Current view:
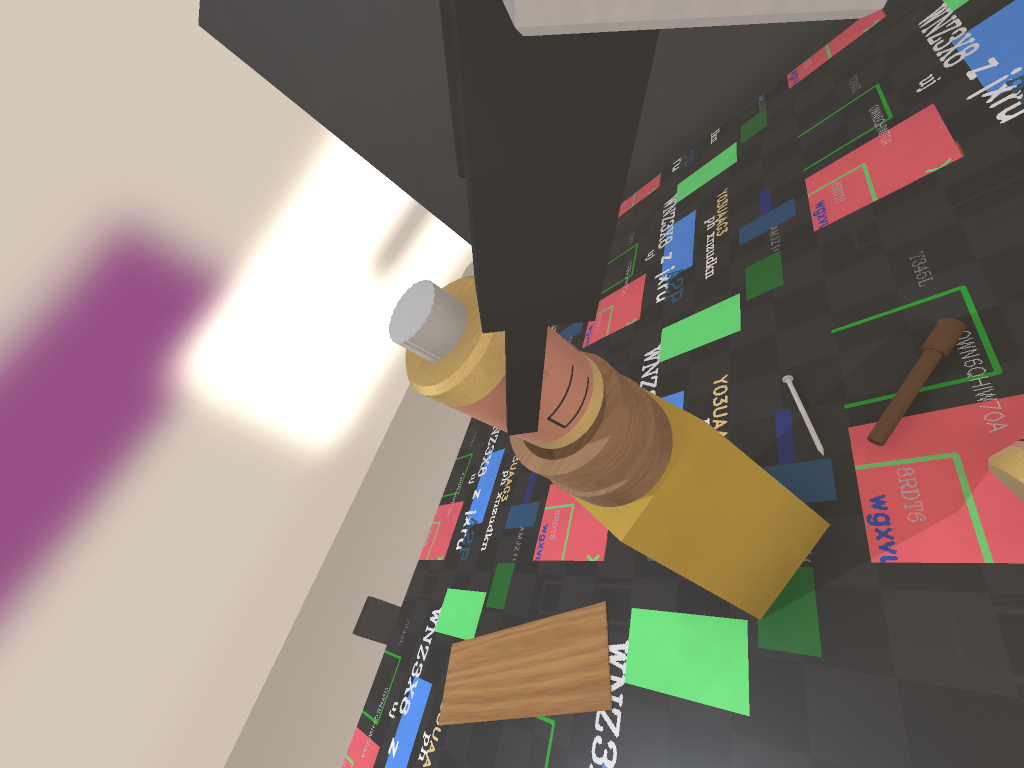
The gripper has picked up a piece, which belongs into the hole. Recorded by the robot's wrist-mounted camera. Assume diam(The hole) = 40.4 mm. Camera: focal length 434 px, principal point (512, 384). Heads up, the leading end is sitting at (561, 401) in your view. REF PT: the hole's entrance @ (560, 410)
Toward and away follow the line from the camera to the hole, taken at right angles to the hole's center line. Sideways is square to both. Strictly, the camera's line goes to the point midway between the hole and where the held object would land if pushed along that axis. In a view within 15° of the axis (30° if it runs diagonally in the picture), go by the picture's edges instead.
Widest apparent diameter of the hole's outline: 102 px
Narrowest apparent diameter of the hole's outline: 77 px
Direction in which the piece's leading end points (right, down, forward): [0.64, 0.36, 0.68]
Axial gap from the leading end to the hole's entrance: 5.0 mm
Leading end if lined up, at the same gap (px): (553, 405)
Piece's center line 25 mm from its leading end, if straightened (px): (521, 373)

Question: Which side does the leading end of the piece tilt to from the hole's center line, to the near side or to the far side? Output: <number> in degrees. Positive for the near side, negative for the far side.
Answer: -1

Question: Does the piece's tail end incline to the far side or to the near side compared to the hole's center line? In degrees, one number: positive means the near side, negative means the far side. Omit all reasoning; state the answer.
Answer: 1

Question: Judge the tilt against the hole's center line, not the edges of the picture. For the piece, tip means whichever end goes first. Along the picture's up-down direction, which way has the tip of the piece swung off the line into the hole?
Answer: Upward

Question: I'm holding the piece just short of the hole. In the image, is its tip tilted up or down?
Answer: Up

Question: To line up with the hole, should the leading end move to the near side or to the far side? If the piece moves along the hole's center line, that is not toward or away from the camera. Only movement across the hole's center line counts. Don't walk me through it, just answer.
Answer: Far side
